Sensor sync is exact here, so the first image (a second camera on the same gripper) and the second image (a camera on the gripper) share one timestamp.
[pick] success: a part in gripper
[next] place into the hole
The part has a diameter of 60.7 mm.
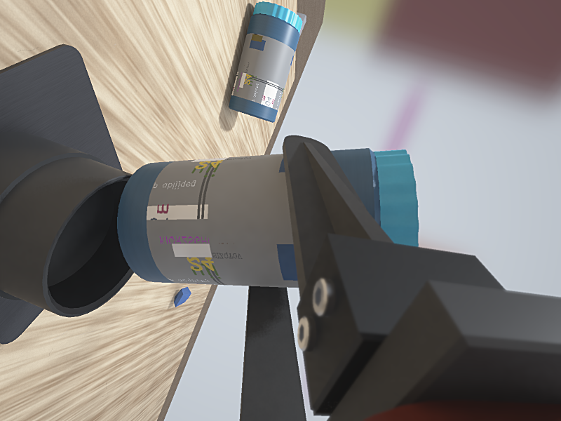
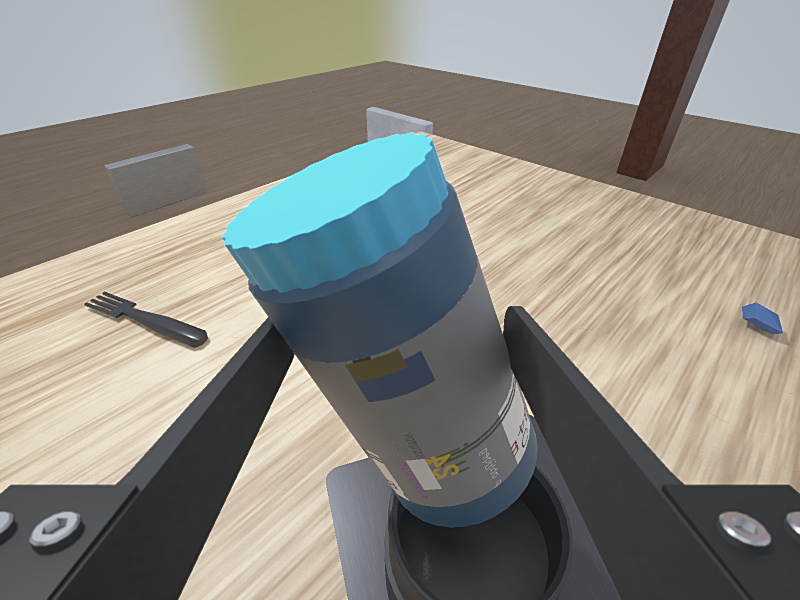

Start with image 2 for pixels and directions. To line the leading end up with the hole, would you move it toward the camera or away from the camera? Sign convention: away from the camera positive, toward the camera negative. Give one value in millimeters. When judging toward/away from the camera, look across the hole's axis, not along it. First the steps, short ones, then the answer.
Image 2: leading end at [460, 452], hole at [478, 515]
Image 1: leading end at [158, 221], hole at [112, 244]
Let g be the gap along the axis, d the offset away from image 2's camera, and s the offset to the right in image 2
s ≈ -11.4 mm
In image 2 it looks 19.6 mm out along the axis: 0.43 g + 0.9 d + 0.06 s = 19.6
In image 1 it looks 13.7 mm out along the axis: 0.86 g + 0.44 d + 0.27 s = 13.7
Solving: g = 10.6 mm, d = 17.5 mm
Answer: -17.5
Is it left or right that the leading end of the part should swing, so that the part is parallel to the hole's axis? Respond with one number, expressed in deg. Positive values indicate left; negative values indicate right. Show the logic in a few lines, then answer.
Leading end at [460, 452]
50 mm back along its center line: [418, 367]
If it were straight, that would be at [474, 368]
The difference has a component of 55.6 px left
At about 3.01 px/mm, that's 55.6 / 3.01 = 18.5 mm
Its rear end leans asin(18.5 / 50) = 22° that way, so its leading end points right
Answer: 22
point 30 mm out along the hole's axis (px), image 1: [169, 267]
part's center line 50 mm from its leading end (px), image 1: [250, 220]
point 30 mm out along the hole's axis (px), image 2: [488, 474]
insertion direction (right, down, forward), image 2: [0.00, 0.78, 0.63]
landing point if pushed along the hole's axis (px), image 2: [458, 466]
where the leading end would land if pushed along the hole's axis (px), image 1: [140, 214]
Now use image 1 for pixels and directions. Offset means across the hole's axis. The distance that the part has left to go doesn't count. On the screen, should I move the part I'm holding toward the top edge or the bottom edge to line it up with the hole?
bottom
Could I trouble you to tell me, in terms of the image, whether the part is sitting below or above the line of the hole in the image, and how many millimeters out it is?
Above, 18.3 mm
